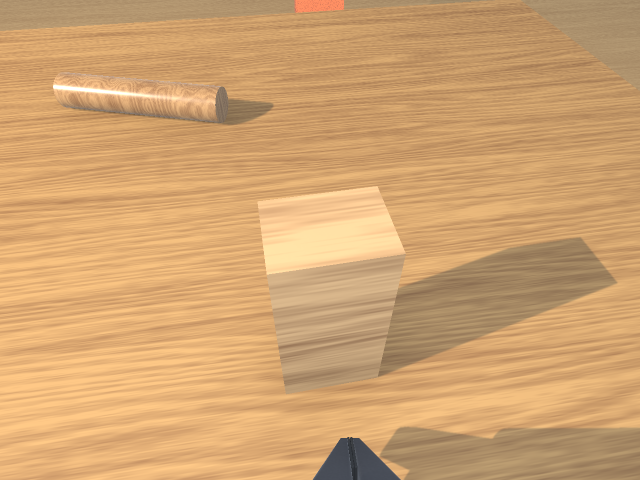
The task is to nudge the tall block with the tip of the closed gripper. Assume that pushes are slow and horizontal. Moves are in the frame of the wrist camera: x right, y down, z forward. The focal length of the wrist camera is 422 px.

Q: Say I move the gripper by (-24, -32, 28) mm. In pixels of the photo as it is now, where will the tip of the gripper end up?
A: (288, 340)

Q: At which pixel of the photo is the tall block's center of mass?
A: (326, 302)

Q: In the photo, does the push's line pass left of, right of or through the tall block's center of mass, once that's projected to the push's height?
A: Left of it

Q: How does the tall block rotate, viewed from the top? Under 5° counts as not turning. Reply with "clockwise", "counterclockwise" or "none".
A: clockwise
